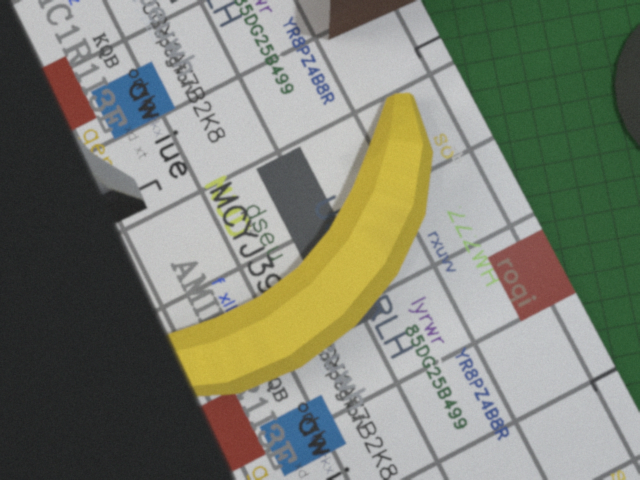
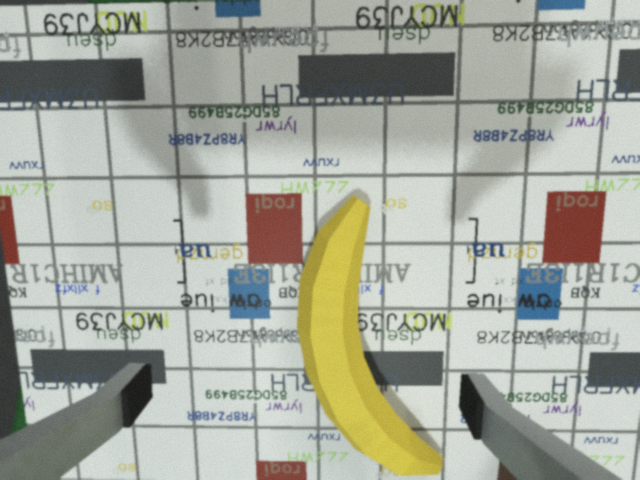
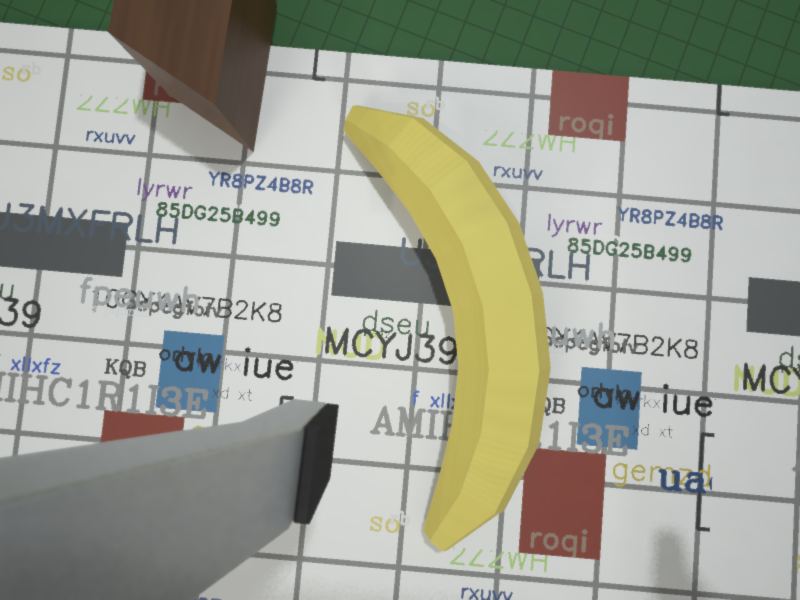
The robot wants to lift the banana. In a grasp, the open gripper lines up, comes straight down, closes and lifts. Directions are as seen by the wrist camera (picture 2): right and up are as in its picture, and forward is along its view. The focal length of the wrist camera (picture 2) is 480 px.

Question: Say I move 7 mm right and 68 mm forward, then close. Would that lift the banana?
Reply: No

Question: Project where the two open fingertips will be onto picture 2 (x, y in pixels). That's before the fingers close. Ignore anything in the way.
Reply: (216, 339) and (433, 345)

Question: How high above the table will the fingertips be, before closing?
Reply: 33 mm

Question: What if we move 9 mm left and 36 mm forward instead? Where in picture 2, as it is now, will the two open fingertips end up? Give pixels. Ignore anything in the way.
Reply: (161, 355) and (412, 362)

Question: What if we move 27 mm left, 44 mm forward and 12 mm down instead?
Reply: (124, 377) and (365, 385)

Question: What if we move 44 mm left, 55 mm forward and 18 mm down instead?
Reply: (99, 384) and (327, 391)

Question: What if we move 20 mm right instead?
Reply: (211, 380) and (519, 390)
